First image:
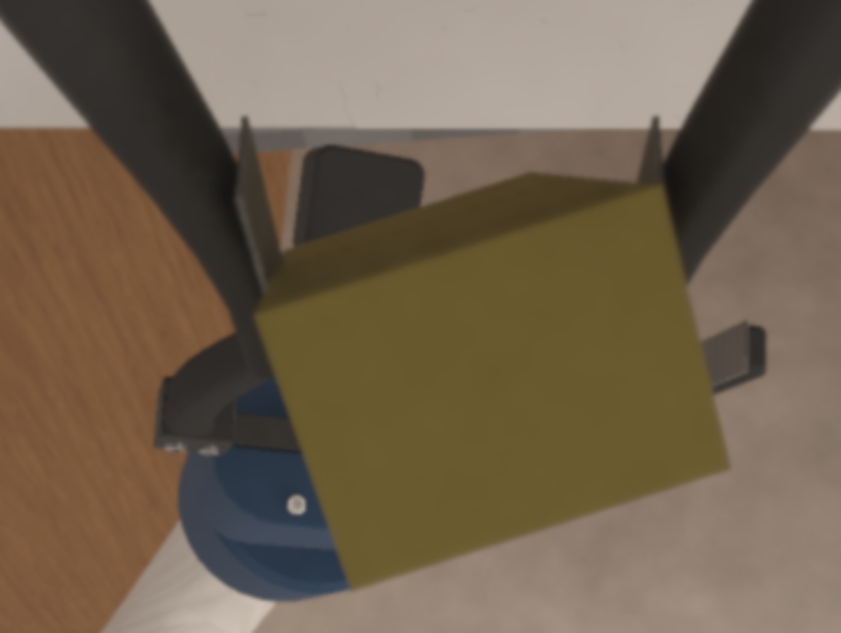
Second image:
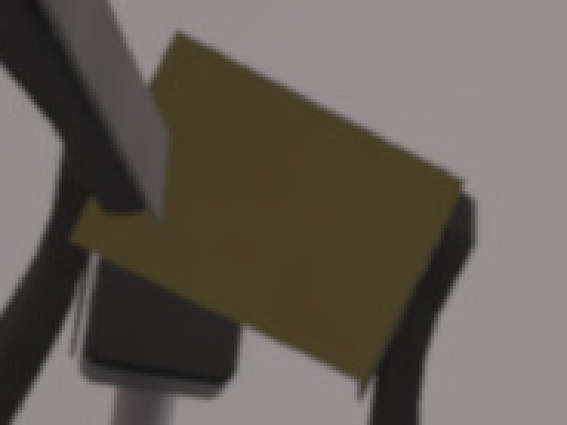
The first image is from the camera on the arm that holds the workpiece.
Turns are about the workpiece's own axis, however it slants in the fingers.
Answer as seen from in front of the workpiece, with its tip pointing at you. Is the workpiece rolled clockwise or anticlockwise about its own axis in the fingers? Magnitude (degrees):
clockwise, 17°

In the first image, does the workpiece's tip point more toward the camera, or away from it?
away

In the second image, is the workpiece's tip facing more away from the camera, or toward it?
toward

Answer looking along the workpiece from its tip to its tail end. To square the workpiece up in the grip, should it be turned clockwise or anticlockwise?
anticlockwise

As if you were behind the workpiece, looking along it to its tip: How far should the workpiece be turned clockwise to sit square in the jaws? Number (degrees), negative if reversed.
+17
